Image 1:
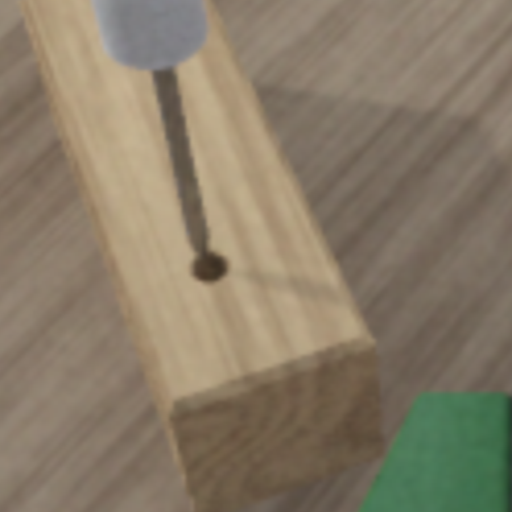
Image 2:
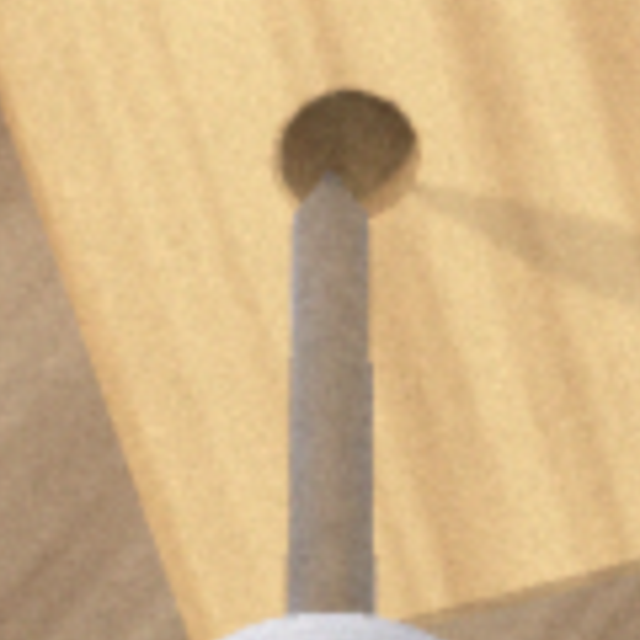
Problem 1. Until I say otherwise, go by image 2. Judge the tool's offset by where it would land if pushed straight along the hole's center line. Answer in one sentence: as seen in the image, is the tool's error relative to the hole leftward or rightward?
Its error is leftward.
